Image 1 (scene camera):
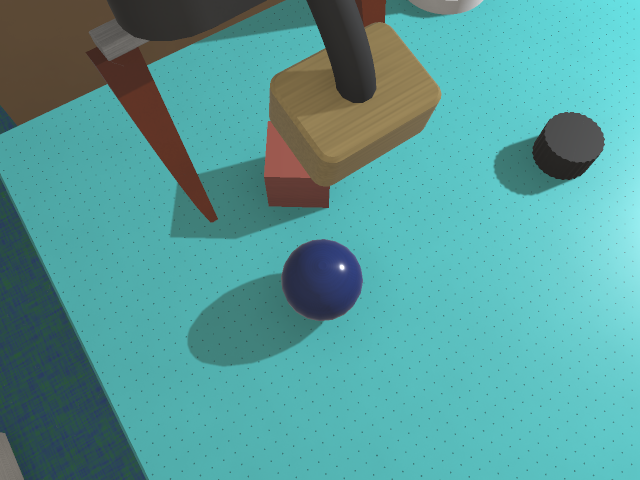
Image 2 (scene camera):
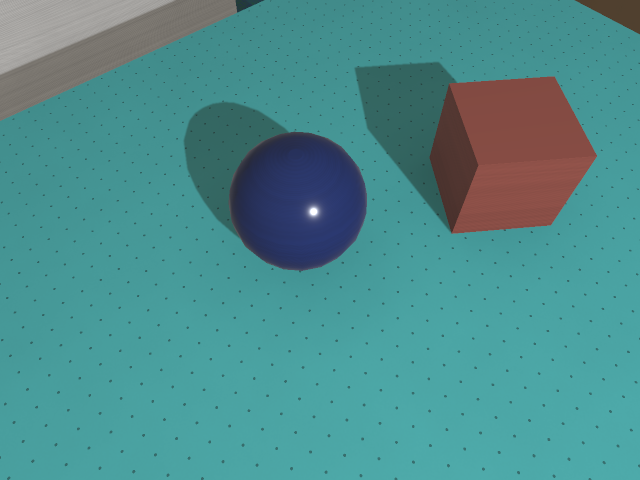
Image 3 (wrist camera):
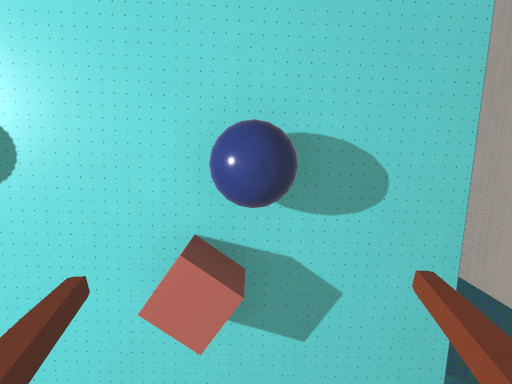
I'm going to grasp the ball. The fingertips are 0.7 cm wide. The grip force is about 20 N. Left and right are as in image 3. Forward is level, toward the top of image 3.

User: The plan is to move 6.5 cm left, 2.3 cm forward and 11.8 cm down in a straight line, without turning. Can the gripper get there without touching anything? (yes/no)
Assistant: no
